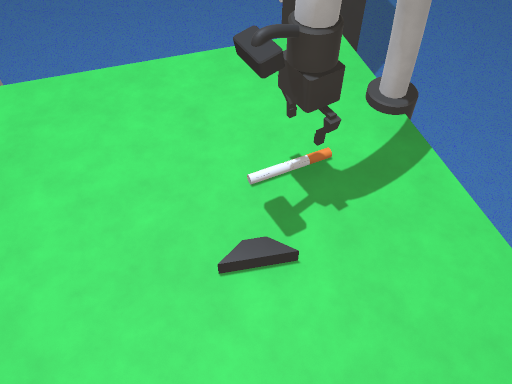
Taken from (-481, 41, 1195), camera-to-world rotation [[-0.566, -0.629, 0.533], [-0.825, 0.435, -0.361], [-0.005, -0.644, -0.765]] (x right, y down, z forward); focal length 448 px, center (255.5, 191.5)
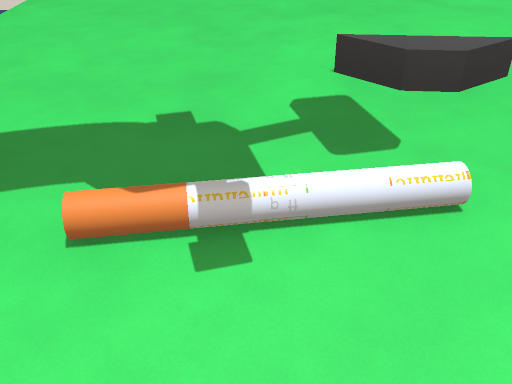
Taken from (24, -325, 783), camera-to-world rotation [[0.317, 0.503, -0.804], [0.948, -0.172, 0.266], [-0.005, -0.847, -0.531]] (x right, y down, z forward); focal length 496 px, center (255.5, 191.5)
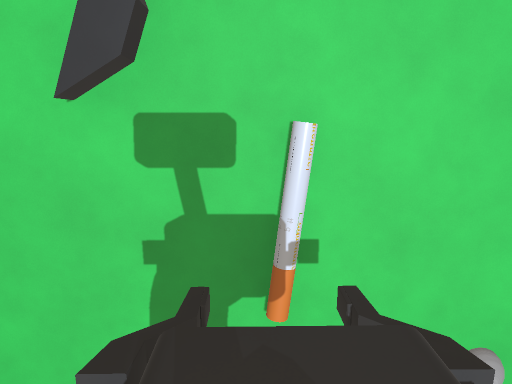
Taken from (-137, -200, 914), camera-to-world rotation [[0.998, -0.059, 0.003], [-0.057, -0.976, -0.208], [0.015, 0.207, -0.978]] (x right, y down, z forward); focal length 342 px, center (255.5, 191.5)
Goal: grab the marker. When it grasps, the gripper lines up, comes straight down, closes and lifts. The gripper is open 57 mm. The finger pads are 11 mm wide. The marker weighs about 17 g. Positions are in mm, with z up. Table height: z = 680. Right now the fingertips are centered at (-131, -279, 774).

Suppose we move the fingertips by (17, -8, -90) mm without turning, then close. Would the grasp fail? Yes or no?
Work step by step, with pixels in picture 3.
Open fingertips: (249, 241) and (329, 241)
Their height above the table: 4 mm
Way in: clear.
The fingers overlap it by 12 mm from their tips.
Width at the pads: 16 mm
Once gripped, the pads press on it head-on.
Weight: about 17 g
Center of mass: (290, 225), 14 mm horizontally from the middle of where it's gripped
The pads can hold that.
Answer: No

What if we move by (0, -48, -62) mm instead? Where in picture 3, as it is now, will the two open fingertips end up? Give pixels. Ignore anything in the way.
(227, 317) and (314, 316)
